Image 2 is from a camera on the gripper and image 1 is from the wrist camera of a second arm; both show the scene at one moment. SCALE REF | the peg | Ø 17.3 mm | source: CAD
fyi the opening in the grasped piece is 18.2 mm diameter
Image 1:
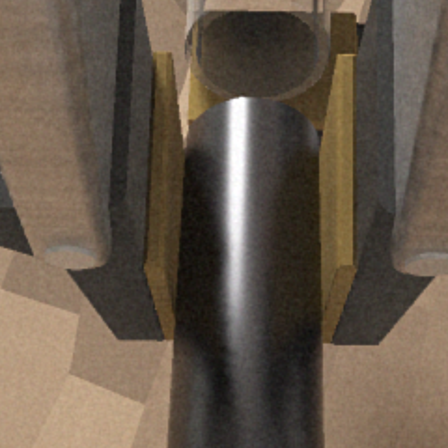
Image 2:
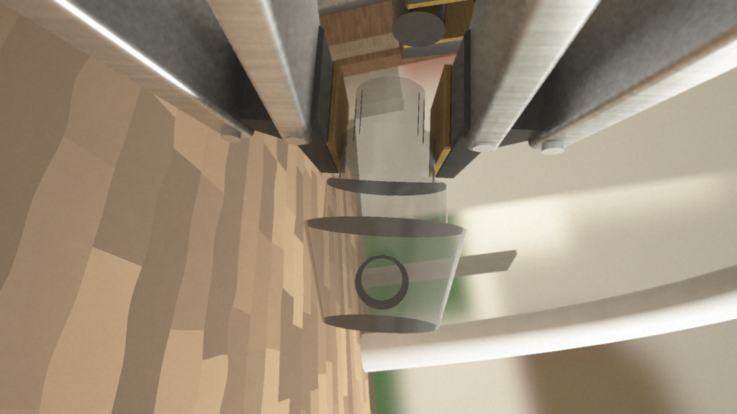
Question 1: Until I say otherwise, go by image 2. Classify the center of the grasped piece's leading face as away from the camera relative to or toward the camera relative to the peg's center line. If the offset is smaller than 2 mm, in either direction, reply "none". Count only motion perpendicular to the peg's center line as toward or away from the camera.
none
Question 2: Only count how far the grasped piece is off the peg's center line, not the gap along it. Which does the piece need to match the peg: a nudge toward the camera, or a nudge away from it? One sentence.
It needs a nudge away from the camera.
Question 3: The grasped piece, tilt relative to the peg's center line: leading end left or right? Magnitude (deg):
left, 3°
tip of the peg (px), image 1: (251, 146)
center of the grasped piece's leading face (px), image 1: (257, 54)
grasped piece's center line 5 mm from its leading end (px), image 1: (258, 29)
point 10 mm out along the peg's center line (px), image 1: (253, 88)
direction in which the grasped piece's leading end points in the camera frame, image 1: [-0.03, 0.92, -0.39]
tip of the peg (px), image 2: (418, 30)
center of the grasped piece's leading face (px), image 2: (390, 94)
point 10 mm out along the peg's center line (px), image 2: (415, 58)
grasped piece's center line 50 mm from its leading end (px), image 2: (382, 254)
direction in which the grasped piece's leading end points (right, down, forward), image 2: [0.06, -0.98, 0.18]
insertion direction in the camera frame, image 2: [0.10, -0.98, 0.18]
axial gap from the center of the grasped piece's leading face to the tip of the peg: 23.6 mm
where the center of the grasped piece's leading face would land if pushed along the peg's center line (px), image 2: (397, 28)
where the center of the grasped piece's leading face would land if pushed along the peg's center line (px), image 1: (255, 181)
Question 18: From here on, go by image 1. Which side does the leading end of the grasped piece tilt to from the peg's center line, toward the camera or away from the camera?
away
